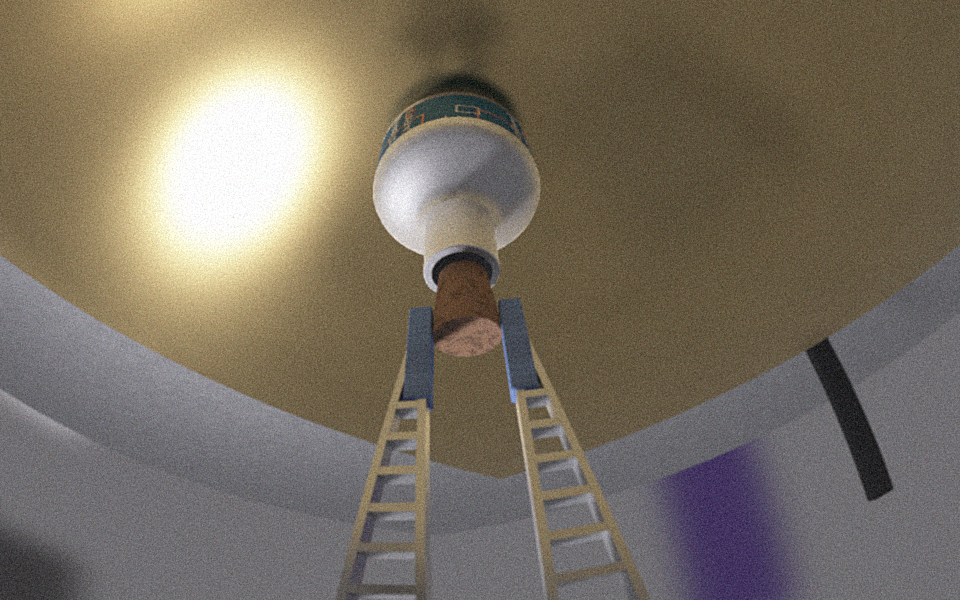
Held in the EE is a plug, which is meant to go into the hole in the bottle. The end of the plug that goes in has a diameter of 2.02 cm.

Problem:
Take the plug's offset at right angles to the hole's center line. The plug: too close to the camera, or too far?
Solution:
Too far
